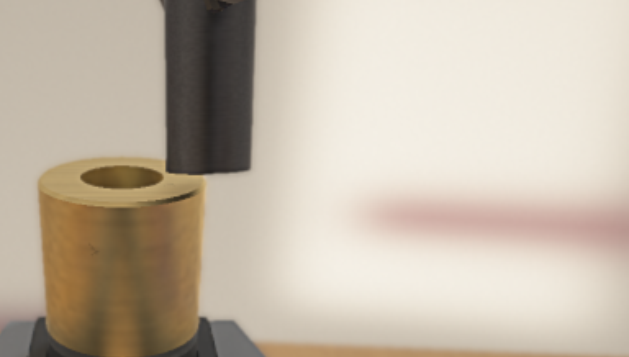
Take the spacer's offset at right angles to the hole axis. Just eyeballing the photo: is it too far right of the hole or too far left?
It's too far right.
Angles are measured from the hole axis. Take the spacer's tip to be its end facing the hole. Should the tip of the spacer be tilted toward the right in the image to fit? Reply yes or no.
no
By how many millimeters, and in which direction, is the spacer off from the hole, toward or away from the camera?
4.6 mm toward the camera
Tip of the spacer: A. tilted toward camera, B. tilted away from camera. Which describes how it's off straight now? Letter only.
A
